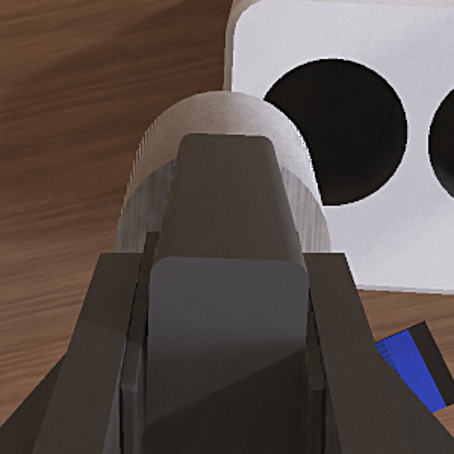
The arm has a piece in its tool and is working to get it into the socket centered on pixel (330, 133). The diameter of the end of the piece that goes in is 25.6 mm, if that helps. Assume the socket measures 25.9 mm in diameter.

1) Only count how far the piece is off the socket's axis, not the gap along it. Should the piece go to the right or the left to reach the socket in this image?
The right
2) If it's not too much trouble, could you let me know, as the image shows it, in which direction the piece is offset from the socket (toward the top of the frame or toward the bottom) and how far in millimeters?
Toward the top of the frame, 1.9 mm
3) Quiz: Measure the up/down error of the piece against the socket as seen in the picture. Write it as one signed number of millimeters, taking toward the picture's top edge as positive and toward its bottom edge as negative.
+1.9 mm
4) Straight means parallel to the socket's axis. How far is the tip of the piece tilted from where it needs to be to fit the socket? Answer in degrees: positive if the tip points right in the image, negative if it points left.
-3°
